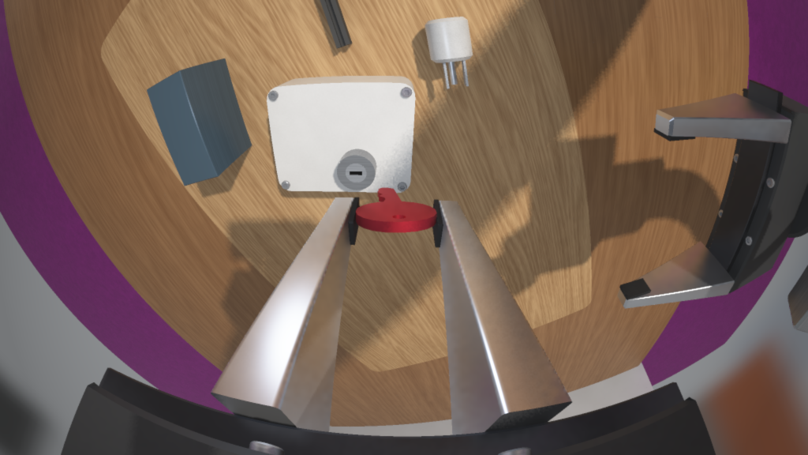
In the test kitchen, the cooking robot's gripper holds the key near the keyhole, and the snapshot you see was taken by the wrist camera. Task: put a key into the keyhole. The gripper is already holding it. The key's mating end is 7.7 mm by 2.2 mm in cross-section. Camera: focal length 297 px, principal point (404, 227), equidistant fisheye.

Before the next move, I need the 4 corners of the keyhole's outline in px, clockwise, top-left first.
(349, 171), (362, 171), (362, 175), (349, 175)
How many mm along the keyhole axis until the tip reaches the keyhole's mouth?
51.9 mm
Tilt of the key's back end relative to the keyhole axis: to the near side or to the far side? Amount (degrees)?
20° to the near side
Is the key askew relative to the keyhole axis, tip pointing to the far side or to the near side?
far side
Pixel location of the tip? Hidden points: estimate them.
(384, 189)
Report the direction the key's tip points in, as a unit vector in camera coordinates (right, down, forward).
[-0.15, -0.31, 0.94]
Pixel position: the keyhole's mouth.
(355, 173)
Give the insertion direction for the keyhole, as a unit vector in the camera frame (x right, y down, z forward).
[0.00, -0.59, 0.81]
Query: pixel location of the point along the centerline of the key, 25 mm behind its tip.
(390, 202)
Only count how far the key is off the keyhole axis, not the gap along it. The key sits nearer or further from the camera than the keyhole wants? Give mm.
Nearer, 21.1 mm.
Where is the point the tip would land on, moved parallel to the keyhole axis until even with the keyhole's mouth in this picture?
(389, 148)
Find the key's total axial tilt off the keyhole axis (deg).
20
